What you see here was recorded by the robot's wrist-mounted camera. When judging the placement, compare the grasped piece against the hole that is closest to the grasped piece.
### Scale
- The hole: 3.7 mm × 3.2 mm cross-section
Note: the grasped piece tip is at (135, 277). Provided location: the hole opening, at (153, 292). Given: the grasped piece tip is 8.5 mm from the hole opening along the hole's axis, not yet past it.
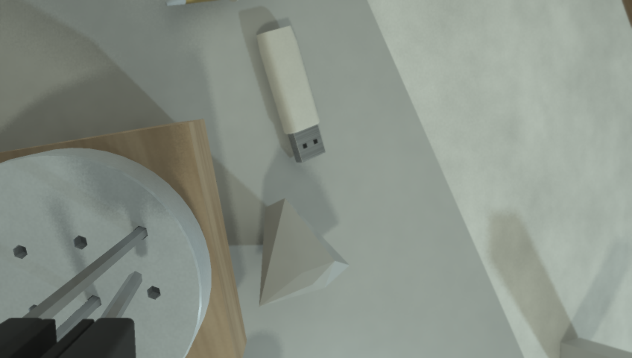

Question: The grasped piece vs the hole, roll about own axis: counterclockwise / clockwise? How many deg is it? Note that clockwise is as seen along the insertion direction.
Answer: Clockwise, 9°

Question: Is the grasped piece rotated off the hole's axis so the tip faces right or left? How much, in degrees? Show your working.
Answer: Tip at (135, 277)
20 mm back along its center line: (115, 310)
If it were straight, that would be at (103, 312)
The difference has a component of 11.6 px right
At about 5.08 px/mm, that's 11.6 / 5.08 = 2.3 mm
Its back end leans asin(2.3 / 20) = 7° that way, so its tip points left
=> Left, 7°

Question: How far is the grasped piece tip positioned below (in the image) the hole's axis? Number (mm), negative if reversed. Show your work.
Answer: Tip at (135, 277), hole at (153, 292)
Gap along the axis ≈ 8.5 mm
Pushed straight in, it lands at (146, 266)
Its miss has a component of 26.6 px up in the image
Scale that way ≈ 3.82 px/mm
Offset = 26.6 / 3.82 = 7.0 mm
=> -7.0
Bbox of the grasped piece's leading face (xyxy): [129, 271, 142, 284]
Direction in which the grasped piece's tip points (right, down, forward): [-0.12, -0.15, 0.98]
